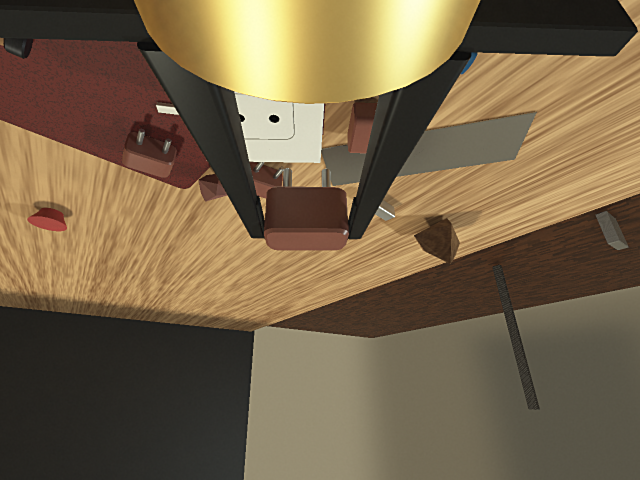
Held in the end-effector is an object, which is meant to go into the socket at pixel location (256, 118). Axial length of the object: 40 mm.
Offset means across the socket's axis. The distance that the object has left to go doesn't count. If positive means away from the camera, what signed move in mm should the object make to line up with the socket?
+5.0 mm
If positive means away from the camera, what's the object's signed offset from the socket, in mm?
-5.0 mm
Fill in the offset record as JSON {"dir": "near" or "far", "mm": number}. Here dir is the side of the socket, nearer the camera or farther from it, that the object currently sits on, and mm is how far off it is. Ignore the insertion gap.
{"dir": "near", "mm": 5.0}
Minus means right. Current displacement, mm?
-27.4 mm
